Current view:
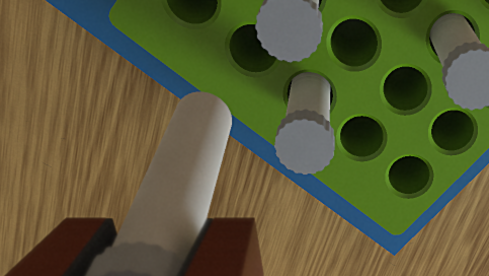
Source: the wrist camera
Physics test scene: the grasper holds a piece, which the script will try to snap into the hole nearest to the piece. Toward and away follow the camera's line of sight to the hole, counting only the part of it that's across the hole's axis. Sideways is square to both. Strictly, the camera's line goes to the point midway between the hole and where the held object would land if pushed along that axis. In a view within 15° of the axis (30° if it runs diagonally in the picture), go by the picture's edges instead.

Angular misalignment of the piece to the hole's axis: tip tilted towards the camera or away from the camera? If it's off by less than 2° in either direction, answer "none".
none
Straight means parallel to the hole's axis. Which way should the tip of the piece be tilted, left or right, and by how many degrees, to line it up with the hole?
Right, 2 degrees
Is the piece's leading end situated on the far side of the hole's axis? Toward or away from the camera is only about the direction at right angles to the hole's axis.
yes
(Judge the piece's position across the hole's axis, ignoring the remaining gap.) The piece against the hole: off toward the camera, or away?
away
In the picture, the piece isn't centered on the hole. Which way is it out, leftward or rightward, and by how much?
Leftward, 5 mm
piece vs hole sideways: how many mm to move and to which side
5 mm, right
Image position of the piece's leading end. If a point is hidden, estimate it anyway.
[204, 116]
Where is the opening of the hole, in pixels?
[253, 49]
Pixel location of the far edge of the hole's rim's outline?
[244, 70]
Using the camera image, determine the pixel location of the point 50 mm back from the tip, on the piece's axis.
[169, 214]
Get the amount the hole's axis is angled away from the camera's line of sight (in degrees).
17°
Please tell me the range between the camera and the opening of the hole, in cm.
24.3 cm
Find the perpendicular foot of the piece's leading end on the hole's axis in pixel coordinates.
[228, 115]
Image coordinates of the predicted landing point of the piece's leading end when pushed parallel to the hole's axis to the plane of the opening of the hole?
[234, 50]
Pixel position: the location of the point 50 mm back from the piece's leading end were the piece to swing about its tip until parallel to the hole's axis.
[162, 208]
